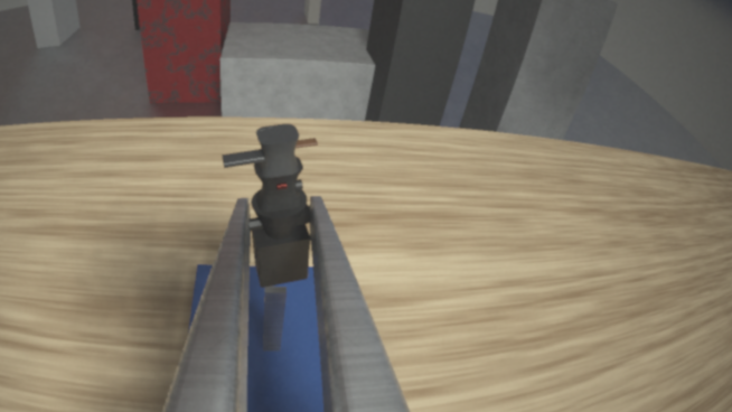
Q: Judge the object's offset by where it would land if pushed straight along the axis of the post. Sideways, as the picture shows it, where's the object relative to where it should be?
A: Too far right
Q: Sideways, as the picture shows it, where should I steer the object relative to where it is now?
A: Further left
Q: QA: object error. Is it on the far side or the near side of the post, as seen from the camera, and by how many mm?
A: Far side, 1.1 mm
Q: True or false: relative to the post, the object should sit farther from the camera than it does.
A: False
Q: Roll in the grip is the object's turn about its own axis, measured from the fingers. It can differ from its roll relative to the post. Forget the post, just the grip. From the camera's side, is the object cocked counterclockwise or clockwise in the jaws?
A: counterclockwise
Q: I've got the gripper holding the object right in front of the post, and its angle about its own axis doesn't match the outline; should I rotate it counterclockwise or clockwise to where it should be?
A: Rotate it 11° clockwise.
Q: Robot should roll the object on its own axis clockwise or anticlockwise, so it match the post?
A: clockwise
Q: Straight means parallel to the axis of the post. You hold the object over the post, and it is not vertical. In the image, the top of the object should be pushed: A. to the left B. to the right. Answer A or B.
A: B
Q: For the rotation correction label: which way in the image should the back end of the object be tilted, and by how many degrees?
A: Right, 4°
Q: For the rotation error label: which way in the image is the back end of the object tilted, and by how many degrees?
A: Left, 4°
